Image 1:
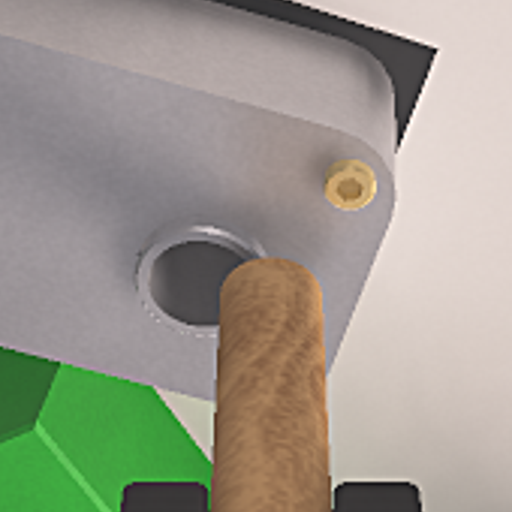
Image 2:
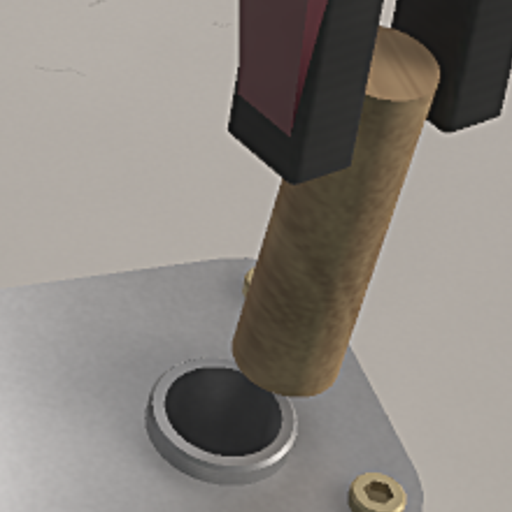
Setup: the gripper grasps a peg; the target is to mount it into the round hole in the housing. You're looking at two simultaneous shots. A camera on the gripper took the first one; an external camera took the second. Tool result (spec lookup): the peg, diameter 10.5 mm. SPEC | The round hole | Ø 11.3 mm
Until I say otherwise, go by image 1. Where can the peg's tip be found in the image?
(271, 298)
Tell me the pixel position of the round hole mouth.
(201, 284)
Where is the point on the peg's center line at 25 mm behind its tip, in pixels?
(271, 476)
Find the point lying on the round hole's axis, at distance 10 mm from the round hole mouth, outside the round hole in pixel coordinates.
(190, 345)
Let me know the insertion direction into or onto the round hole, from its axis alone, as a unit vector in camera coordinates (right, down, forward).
[0.06, -0.50, 0.86]
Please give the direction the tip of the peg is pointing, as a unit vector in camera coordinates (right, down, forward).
[0.00, -0.51, 0.86]
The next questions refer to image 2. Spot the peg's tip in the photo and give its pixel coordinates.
(285, 356)
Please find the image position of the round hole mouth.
(223, 410)
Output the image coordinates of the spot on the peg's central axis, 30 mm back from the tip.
(361, 123)
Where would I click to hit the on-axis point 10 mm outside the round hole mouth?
(239, 338)
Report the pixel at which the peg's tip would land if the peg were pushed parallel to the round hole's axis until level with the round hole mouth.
(280, 378)
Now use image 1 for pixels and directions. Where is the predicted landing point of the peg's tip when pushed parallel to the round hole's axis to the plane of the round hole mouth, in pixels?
(272, 280)
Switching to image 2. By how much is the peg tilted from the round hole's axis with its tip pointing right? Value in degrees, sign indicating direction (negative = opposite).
-3
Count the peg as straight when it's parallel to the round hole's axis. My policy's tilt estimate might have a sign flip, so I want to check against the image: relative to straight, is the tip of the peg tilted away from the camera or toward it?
The tip is tilted toward the camera.
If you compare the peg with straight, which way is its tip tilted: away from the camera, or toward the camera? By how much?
Toward the camera, 2 degrees
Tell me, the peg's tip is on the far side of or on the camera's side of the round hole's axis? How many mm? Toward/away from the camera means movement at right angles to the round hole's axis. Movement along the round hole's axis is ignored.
far side, 6 mm
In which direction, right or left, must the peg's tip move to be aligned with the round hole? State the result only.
left
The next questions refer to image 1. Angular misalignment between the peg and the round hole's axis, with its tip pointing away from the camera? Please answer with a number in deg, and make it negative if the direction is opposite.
0
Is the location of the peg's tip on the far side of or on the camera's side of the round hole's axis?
camera's side
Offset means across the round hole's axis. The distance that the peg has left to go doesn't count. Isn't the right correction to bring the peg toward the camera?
No
